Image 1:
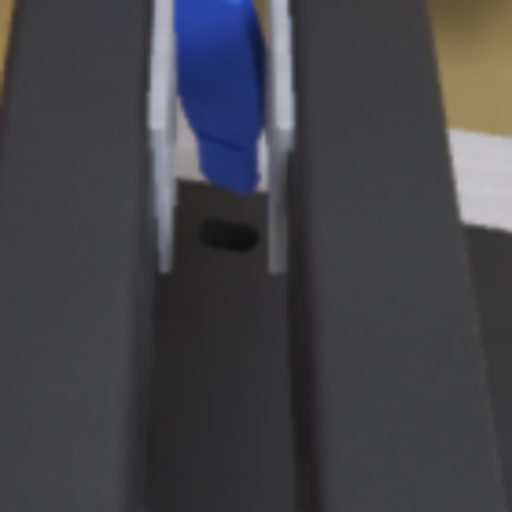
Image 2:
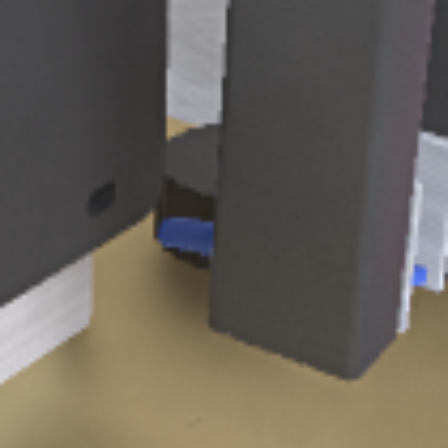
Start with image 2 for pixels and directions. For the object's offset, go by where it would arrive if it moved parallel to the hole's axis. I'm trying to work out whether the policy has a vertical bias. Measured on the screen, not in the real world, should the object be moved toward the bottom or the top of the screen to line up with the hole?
Top

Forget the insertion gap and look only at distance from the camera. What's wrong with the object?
Too far from the camera.

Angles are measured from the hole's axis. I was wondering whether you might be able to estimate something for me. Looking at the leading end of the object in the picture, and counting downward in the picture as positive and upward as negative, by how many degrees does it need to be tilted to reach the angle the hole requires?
-2°

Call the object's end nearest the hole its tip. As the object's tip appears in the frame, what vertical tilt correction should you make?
Tip tilted up

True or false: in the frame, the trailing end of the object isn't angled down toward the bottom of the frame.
True

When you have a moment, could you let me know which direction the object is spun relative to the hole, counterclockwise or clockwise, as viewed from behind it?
Clockwise

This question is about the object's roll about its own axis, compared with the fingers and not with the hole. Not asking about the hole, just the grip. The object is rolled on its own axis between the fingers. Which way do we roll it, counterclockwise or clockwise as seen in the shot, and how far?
Counterclockwise, 25°

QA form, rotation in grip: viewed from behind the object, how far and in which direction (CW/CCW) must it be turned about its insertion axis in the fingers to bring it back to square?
25° CCW

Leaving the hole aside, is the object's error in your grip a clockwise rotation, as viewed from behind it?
Yes
